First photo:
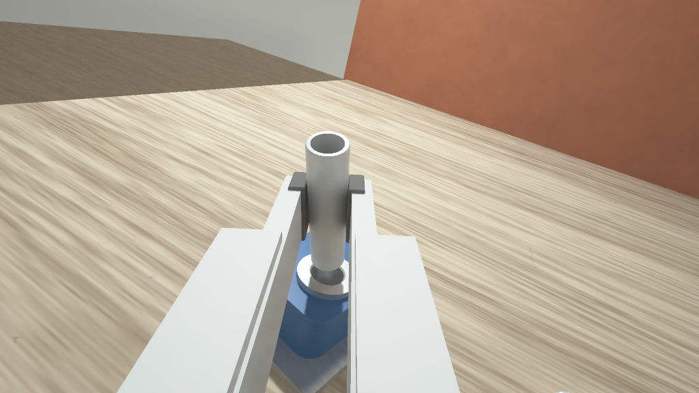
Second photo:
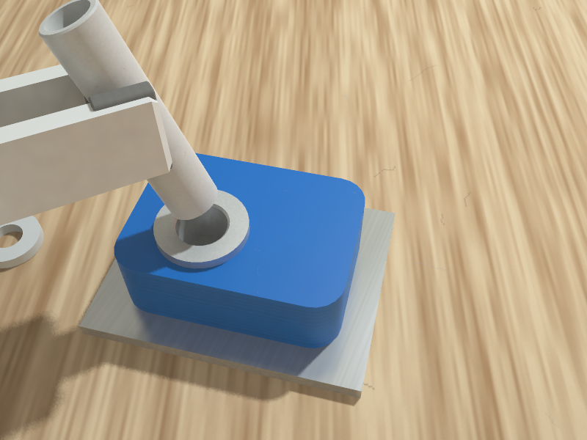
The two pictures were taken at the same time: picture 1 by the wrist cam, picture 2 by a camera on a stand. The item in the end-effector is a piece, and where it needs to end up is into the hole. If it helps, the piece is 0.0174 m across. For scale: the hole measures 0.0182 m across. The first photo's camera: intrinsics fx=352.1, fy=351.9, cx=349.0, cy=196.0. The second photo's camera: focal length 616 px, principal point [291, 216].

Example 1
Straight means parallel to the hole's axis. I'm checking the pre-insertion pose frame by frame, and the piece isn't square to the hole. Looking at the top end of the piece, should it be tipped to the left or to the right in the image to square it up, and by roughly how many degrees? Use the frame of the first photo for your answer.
To the right, about 9°

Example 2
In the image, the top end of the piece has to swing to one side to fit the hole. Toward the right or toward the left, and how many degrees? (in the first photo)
Toward the right, 9°

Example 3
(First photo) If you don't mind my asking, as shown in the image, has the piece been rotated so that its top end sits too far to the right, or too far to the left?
Its top end sits 9° too far to the left.

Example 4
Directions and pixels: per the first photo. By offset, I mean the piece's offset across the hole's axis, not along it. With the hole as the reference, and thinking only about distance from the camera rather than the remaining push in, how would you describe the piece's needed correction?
Further from the camera

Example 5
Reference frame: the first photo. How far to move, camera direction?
1 mm away from the camera.

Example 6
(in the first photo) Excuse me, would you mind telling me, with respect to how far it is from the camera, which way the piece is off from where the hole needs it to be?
Too near the camera

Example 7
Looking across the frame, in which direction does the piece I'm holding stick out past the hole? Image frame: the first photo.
To the left.

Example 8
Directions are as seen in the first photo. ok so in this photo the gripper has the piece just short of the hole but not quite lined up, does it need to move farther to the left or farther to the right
farther to the right

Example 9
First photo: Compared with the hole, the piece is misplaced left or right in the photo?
Left

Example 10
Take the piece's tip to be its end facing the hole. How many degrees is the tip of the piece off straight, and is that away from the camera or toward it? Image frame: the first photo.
18°, away from the camera
